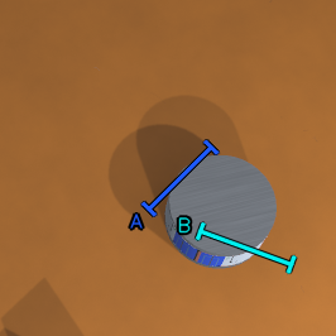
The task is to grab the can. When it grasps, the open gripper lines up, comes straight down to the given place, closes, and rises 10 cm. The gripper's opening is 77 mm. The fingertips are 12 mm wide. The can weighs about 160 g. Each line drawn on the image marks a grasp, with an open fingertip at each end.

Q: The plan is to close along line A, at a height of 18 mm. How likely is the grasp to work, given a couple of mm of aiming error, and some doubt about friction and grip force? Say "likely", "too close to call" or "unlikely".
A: unlikely
